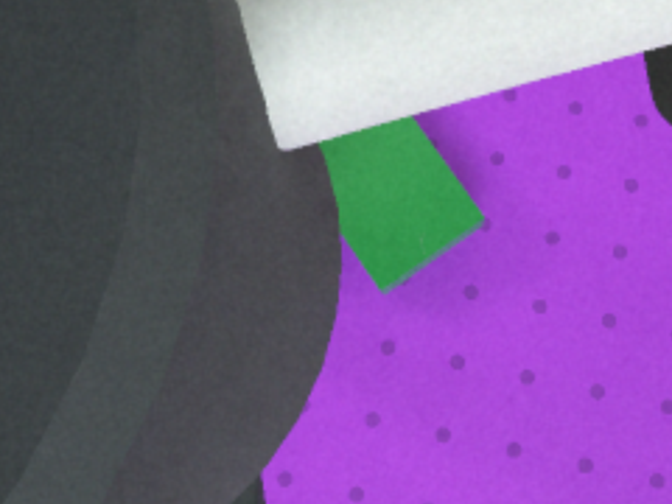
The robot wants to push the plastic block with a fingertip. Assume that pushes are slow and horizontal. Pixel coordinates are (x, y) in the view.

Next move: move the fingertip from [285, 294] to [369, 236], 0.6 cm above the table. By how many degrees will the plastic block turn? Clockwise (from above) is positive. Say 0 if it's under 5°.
-19
